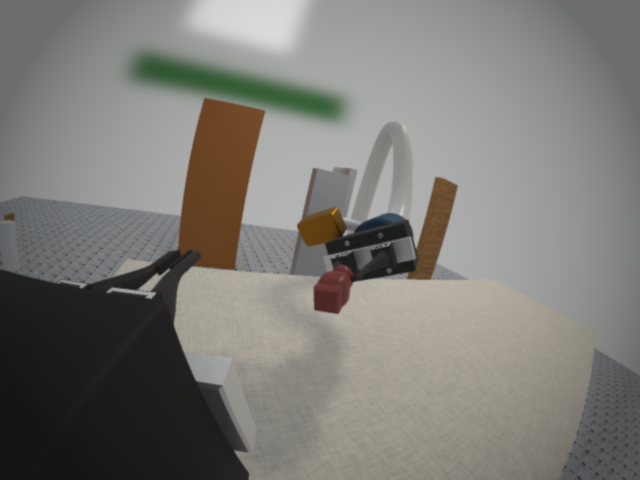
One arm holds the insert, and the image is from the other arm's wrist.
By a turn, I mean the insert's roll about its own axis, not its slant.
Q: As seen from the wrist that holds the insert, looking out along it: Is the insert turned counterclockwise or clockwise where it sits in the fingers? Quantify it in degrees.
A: 18° counterclockwise
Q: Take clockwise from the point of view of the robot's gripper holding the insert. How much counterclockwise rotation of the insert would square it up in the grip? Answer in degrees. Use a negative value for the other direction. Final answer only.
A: -18
